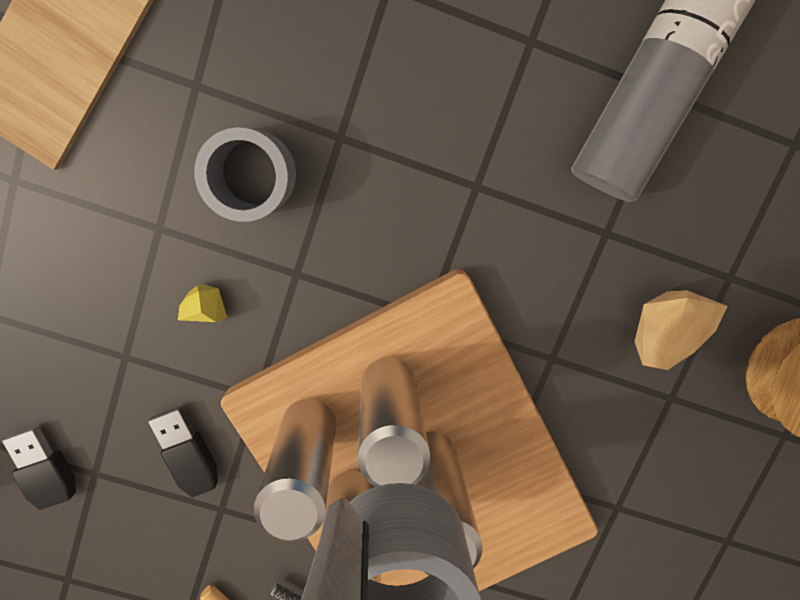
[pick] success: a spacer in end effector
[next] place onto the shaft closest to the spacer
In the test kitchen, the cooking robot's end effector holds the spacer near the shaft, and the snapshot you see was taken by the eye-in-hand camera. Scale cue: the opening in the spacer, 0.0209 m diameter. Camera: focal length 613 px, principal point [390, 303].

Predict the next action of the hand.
It's lined up and straight, so guide it straight on.
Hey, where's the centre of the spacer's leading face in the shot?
[397, 542]
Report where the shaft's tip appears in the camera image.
[394, 462]
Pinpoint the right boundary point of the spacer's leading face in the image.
[464, 537]
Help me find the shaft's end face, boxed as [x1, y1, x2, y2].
[365, 436, 423, 488]
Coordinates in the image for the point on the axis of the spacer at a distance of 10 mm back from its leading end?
[400, 574]
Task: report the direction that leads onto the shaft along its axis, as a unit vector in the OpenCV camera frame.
[-0.03, -0.24, 0.97]
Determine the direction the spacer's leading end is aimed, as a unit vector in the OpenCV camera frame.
[-0.03, -0.25, 0.97]
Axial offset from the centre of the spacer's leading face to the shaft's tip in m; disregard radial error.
0.0336 m
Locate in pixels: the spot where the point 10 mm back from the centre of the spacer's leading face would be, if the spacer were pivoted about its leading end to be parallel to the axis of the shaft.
[400, 574]
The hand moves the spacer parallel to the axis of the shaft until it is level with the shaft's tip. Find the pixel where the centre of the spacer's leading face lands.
[392, 461]
